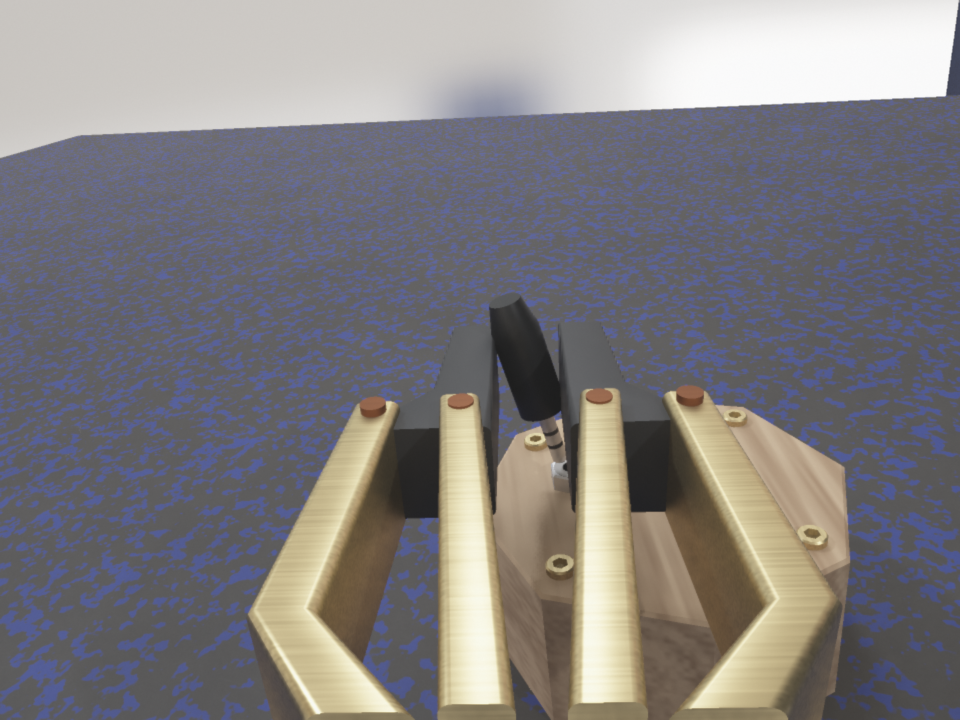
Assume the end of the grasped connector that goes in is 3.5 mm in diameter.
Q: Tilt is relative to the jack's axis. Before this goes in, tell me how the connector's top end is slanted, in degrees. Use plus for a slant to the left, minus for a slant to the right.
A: +13°
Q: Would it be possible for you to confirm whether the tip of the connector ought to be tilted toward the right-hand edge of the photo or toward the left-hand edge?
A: It ought to be tilted toward the left-hand edge.
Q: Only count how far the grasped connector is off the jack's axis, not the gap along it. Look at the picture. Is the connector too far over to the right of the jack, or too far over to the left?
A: left
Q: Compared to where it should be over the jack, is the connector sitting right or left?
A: left
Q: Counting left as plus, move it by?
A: -2.2 mm
